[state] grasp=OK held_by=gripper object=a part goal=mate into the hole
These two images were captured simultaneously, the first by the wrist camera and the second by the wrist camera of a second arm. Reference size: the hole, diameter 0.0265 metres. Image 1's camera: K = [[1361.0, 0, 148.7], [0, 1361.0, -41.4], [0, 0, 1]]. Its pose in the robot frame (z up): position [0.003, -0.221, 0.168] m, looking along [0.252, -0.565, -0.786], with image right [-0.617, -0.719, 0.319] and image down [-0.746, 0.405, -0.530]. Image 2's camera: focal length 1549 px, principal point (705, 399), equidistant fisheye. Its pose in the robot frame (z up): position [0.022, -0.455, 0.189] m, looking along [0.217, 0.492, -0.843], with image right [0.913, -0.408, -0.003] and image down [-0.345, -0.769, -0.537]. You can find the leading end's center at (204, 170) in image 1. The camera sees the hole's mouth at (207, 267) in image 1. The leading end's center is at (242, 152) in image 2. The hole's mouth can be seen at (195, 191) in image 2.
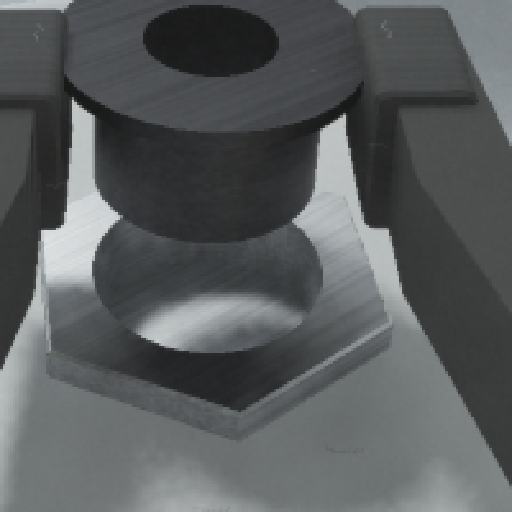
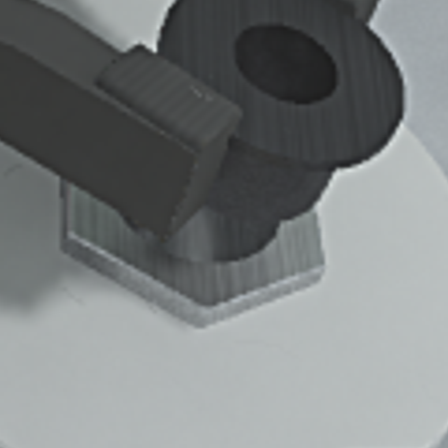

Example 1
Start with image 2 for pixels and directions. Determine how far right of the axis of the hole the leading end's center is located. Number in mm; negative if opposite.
4
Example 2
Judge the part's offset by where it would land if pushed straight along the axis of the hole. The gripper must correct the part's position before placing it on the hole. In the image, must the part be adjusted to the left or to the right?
To the left
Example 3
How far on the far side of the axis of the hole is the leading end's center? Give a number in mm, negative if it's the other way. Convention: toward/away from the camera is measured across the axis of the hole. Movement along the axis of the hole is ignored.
-1
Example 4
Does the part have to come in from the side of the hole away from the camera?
No
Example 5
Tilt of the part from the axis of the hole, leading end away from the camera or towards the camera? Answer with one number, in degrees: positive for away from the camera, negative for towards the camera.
1
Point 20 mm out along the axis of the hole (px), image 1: (212, 127)
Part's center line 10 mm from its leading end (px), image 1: (208, 97)
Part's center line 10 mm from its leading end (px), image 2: (266, 102)
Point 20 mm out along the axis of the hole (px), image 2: (238, 91)
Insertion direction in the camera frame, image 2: [-0.50, 0.58, 0.64]
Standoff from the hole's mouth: 11 mm
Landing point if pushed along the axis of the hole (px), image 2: (219, 205)
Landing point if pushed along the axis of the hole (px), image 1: (201, 243)
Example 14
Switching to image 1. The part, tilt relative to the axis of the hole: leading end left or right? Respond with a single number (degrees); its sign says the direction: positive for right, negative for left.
-1
